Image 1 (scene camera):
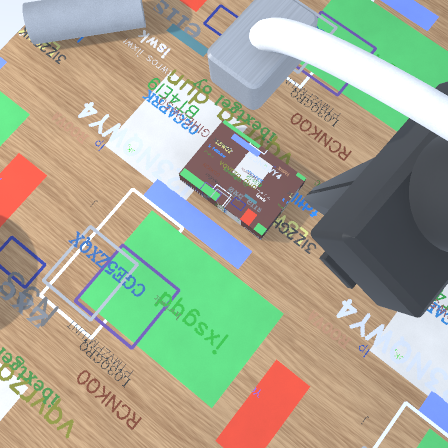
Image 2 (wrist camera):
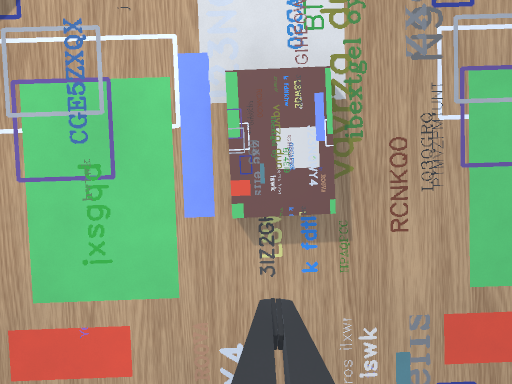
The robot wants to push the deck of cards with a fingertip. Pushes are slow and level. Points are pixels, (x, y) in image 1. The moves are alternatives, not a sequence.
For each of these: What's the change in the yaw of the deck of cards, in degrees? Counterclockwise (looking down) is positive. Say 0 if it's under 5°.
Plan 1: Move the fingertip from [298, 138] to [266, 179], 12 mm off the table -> -21
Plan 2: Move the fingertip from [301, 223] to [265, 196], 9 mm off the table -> 0
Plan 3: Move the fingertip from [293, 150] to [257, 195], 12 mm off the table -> -36
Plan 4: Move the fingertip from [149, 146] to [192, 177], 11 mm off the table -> 8
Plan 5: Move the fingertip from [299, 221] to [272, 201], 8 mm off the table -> 0
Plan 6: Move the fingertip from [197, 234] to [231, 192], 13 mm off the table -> 0
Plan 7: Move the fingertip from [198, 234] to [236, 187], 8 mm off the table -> 0
